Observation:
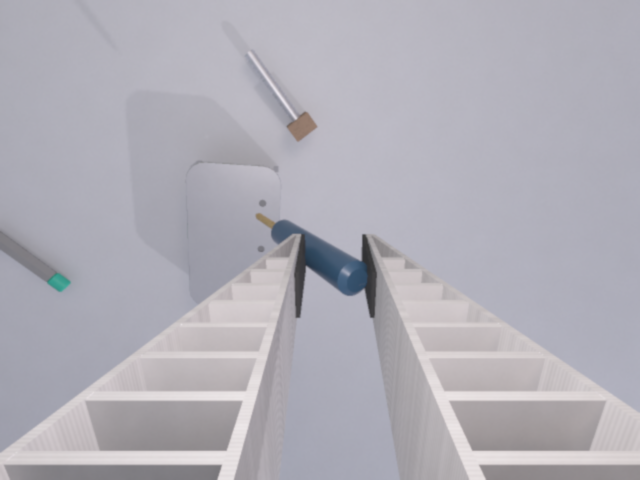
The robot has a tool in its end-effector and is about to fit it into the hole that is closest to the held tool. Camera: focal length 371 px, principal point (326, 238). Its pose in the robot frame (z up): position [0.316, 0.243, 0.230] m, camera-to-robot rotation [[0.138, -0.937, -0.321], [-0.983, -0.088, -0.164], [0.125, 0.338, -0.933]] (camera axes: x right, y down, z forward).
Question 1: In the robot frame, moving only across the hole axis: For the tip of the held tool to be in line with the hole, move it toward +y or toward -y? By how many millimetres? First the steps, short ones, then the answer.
Move to the right ≈ 2.5 mm, along [0.14, -0.99, 0.00]
Move toward the bottom of the picture ≈ 1.2 mm, along [-0.99, -0.14, 0.00]
y: 2.5 × -0.99 + 1.2 × -0.14 = -2.6 mm
Answer: -y, 2.6 mm
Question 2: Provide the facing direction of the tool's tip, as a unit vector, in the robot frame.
[-0.09, 0.35, -0.93]
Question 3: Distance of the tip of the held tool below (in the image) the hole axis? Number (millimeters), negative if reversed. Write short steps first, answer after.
Tip at (255, 214), hole at (262, 203)
Gap along the axis ≈ 27.8 mm
Pushed straight in, it lands at (258, 201)
Its miss has a component of 2.0 px toward the top of the picture
Scale that way ≈ 1.63 px/mm
Offset = 2.0 / 1.63 = 1.2 mm
Answer: -1.2
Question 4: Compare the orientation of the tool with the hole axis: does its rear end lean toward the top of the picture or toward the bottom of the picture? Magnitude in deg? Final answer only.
up, 3°
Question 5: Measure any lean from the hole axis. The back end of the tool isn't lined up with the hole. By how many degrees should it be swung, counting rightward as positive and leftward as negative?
-21°
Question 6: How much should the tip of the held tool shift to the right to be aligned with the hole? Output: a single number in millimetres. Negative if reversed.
2.5
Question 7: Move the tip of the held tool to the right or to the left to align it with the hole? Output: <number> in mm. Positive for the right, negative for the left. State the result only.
2.5
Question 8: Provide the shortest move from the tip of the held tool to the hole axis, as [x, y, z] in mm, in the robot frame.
[-0.9, -2.6, 0.0]
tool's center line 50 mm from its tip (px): (293, 238)
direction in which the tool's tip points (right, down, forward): [-0.47, -0.26, 0.84]
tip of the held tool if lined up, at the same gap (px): (260, 216)
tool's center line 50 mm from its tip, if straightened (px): (249, 248)
